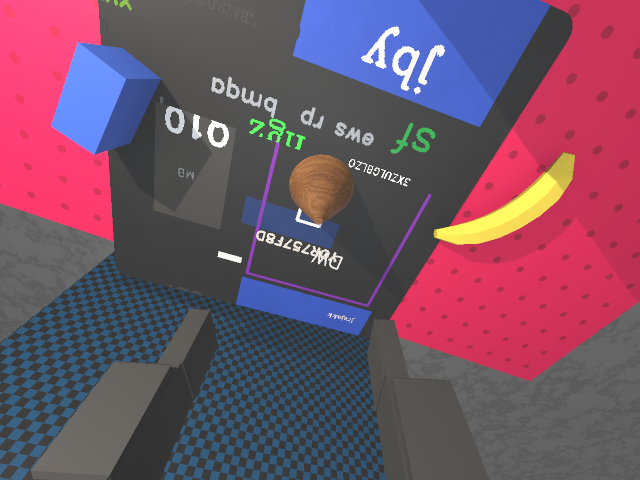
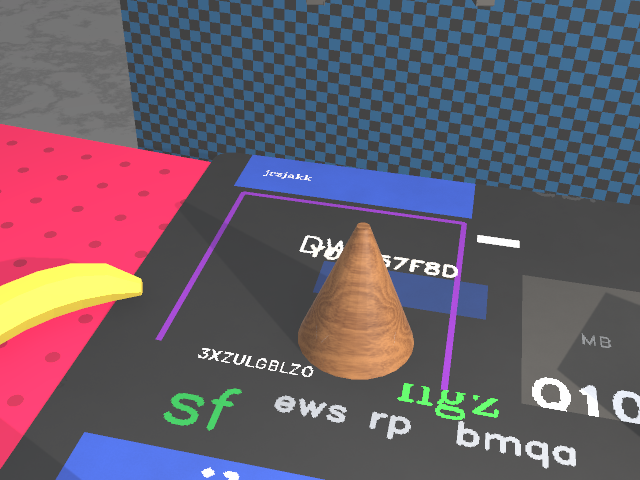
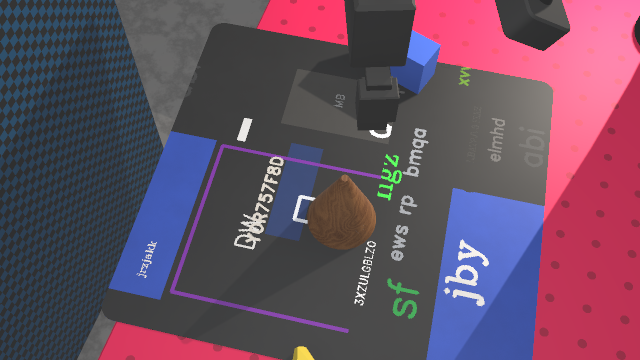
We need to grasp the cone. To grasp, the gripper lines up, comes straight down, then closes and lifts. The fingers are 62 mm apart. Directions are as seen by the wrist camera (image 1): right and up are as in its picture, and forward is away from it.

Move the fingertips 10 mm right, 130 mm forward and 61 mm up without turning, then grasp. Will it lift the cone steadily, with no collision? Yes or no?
Yes

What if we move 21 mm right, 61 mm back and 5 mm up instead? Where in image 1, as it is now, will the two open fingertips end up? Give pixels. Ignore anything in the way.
(201, 408) and (553, 429)
